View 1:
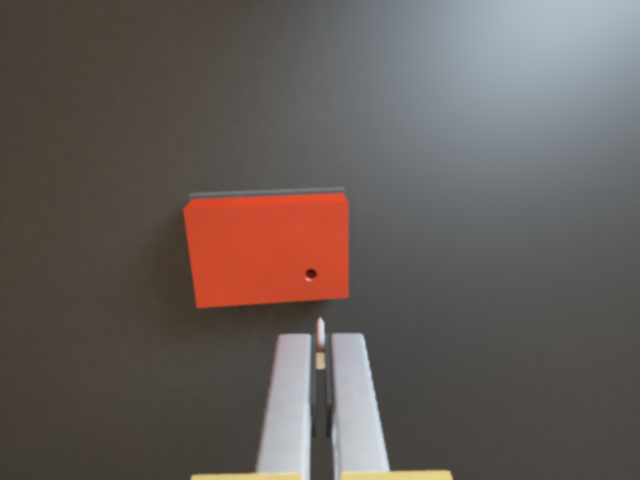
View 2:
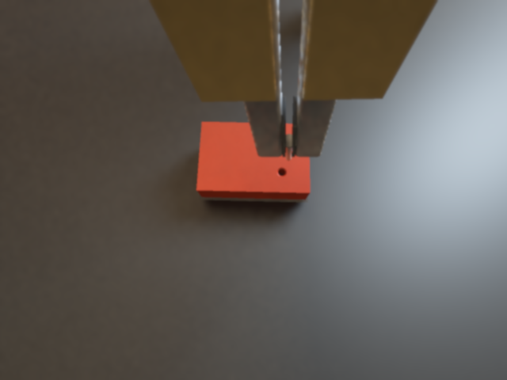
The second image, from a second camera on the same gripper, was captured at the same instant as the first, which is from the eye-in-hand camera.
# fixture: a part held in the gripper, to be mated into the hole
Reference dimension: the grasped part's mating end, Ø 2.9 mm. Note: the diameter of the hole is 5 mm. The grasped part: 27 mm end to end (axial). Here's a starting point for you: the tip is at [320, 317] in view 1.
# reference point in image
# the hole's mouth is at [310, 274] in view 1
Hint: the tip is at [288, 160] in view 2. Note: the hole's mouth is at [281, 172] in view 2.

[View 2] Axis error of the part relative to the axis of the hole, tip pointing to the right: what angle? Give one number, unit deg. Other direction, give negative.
5
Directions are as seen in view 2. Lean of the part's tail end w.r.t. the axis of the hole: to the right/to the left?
Left
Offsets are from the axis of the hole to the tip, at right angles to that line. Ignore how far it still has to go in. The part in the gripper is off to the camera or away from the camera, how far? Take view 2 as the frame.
To the camera, 4.0 mm.
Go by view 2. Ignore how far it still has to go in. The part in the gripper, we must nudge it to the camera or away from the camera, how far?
Away from the camera, 4.0 mm.
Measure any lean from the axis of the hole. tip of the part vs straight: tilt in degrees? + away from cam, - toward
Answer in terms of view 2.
+2°
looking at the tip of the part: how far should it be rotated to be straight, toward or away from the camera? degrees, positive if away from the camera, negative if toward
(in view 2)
-2°
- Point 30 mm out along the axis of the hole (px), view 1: [316, 305]
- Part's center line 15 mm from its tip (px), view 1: [320, 339]
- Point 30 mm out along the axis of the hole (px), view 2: [286, 154]
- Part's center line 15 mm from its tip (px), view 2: [288, 150]
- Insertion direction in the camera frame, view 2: [0.00, 0.26, 0.97]
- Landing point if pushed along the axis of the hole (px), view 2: [283, 178]
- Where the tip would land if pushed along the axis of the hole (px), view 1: [313, 283]
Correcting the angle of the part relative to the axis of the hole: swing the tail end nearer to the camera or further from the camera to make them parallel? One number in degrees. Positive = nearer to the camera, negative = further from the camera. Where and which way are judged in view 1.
0
